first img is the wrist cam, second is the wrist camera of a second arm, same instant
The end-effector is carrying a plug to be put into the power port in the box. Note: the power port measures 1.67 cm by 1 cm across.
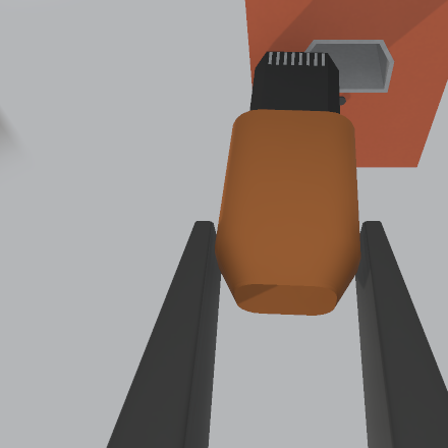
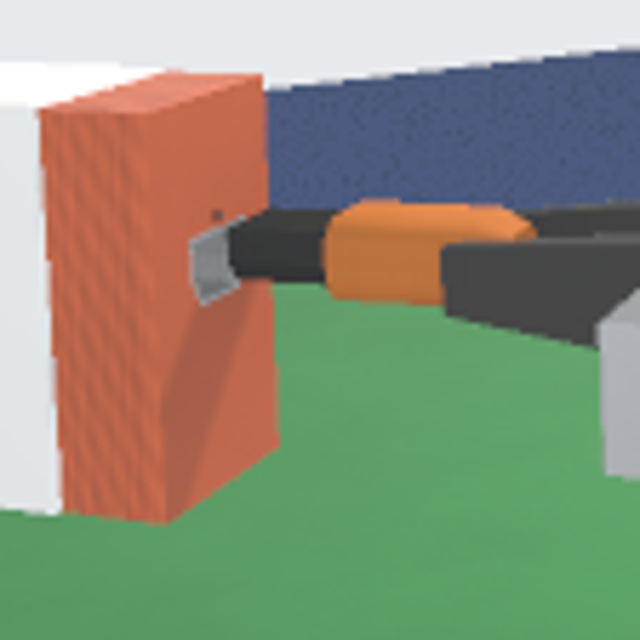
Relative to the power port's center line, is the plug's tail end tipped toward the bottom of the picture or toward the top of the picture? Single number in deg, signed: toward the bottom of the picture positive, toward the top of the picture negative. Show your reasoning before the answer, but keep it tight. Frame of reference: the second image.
Tip at (248, 244)
30 mm back along its center line: (417, 253)
If it were straight, that would be at (414, 256)
The difference has a component of 3.6 px toward the top of the picture
At about 6.17 px/mm, that's 3.6 / 6.17 = 0.6 mm
Its tail end leans asin(0.6 / 30) = 1° that way, so its tip points toward the bottom of the picture
Answer: -1

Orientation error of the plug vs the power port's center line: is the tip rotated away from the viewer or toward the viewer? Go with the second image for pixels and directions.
Toward

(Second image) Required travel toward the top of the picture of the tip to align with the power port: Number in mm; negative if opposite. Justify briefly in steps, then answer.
Tip at (248, 244), power port at (219, 261)
Gap along the axis ≈ 0.5 mm
Pushed straight in, it lands at (245, 244)
Its miss has a component of 19.2 px toward the top of the picture
Scale that way ≈ 6.06 px/mm
Offset = 19.2 / 6.06 = 3.2 mm
Answer: -3.2

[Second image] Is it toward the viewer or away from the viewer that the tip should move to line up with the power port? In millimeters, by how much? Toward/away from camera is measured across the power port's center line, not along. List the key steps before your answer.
The second image: tip at (248, 244), power port at (219, 261)
The first image: tip at (296, 72), power port at (344, 67)
Let g be the gap along the axis, d the offset away from the second image's camera, and s the offset downward in the second image
s ≈ -3.2 mm
In the second image it looks 4.6 mm out along the axis: 0.88 g + 0.47 d = 4.6
In the first image it looks -9.2 mm across the axis (right is positive): -0.9 d + 0.45 s = -9.2
Solving: g = 0.6 mm, d = 8.6 mm
Answer: 8.6 mm toward

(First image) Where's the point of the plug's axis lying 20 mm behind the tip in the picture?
(293, 149)

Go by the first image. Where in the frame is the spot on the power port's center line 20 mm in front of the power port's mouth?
(352, 143)

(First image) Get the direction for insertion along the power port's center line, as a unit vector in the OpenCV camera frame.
[0.00, -0.84, 0.54]

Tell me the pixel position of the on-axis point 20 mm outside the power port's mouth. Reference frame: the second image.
(330, 270)

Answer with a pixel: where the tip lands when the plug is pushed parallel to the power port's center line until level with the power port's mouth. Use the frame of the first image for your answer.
(296, 70)
